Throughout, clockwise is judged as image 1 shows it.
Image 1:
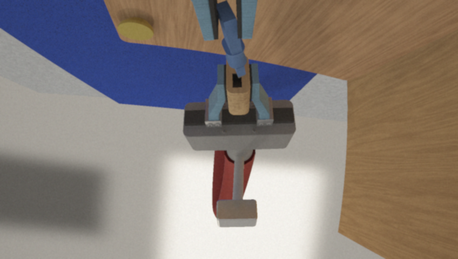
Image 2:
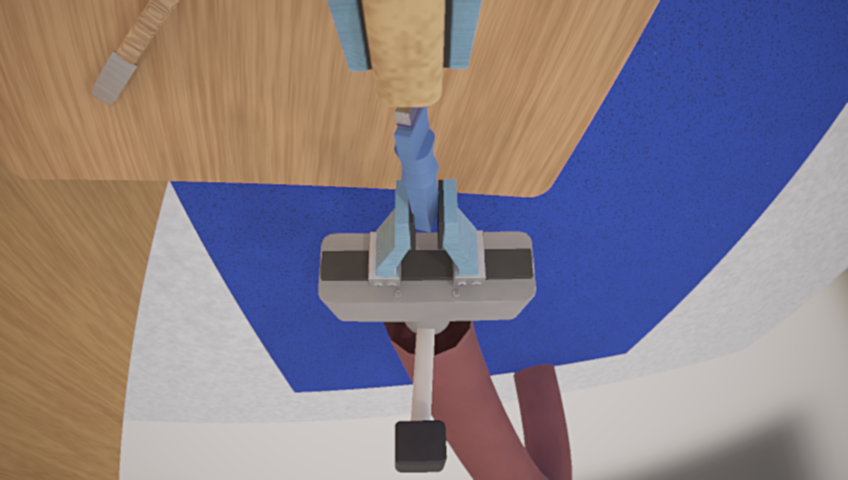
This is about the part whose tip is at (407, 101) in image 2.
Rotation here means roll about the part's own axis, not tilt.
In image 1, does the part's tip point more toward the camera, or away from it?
away
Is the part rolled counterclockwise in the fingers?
yes
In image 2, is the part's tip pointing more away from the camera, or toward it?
toward
